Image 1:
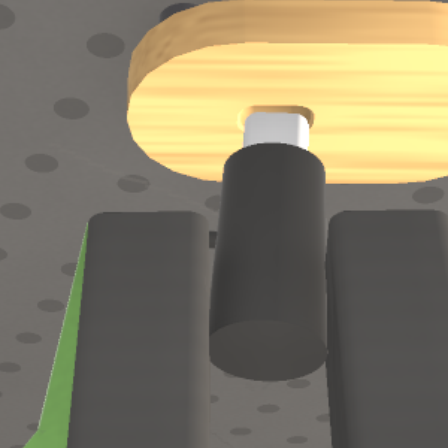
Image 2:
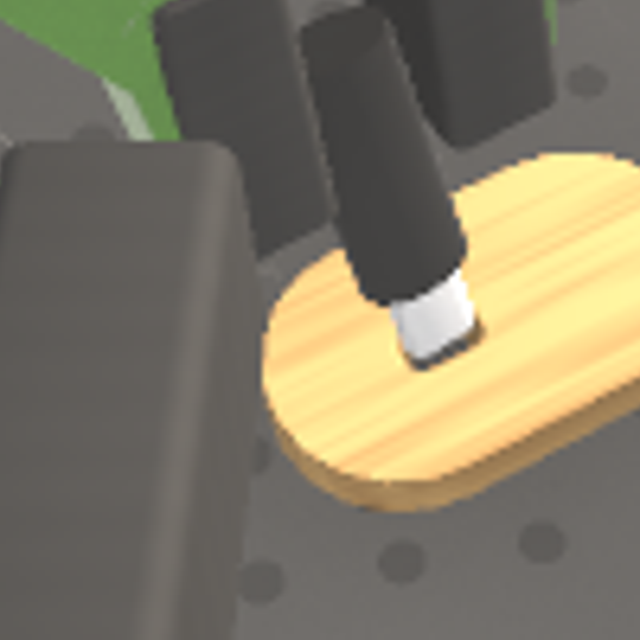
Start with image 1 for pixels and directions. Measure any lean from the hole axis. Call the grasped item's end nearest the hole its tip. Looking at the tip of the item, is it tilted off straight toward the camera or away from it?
Away

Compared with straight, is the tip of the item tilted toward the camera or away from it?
The tip is tilted 19° away from the camera.

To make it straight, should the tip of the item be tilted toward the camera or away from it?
The tip should be tilted 19° toward the camera.

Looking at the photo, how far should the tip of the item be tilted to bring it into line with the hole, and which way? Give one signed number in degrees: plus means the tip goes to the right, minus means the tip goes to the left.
-3°

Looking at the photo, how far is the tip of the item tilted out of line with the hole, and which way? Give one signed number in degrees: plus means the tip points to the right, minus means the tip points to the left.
3°
